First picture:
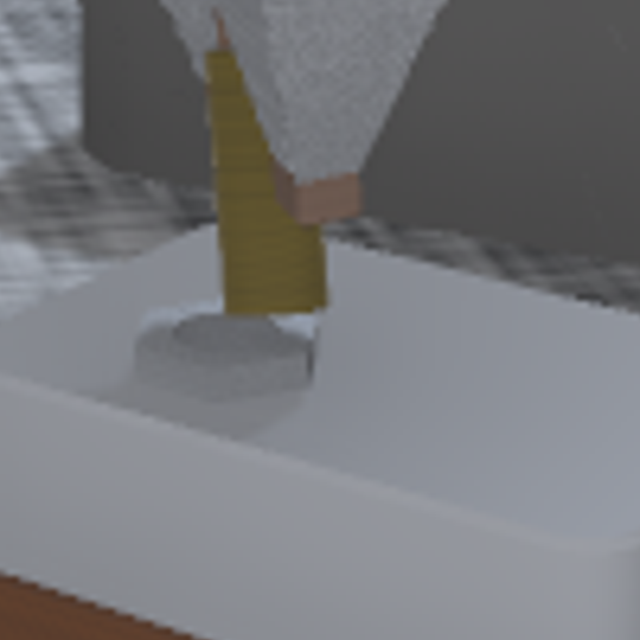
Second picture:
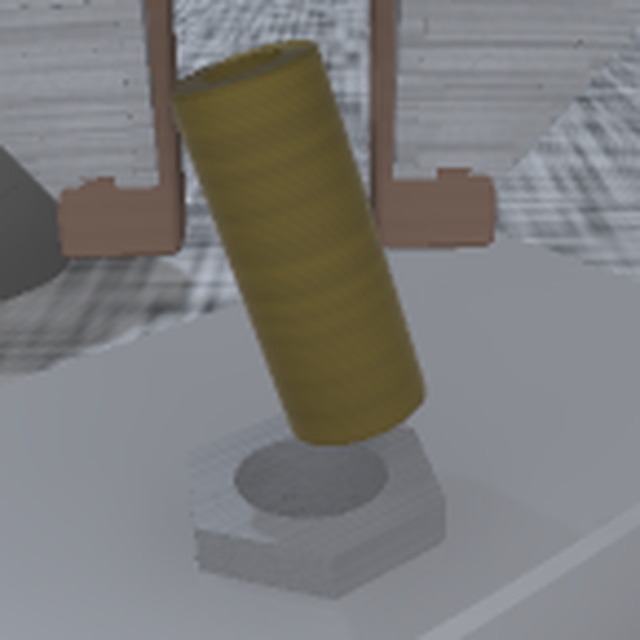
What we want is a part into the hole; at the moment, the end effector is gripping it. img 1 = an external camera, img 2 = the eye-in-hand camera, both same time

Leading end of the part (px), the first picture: (276, 310)
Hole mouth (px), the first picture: (226, 331)
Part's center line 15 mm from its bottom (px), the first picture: (267, 180)
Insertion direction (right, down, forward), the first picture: [0.05, 0.94, 0.35]
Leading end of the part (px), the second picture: (357, 405)
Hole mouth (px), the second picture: (311, 475)
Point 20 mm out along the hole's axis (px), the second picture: (300, 248)
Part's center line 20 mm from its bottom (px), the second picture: (284, 190)
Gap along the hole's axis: 3.7 mm
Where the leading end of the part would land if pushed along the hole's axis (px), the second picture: (358, 443)
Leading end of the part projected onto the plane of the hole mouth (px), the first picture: (276, 340)

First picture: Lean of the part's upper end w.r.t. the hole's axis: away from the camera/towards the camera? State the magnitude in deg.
14.7° away

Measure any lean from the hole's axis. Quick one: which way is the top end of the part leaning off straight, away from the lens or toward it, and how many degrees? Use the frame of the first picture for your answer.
Away from the lens, 14.7°

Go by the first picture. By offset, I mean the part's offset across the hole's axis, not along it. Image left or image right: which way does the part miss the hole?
Image right

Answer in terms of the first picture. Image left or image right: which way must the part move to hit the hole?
Image left

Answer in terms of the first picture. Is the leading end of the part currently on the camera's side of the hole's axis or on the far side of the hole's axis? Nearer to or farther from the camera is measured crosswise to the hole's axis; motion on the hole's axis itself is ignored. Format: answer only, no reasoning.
Camera's side

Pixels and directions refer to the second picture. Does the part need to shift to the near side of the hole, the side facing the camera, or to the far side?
near

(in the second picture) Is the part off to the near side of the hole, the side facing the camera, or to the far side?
far
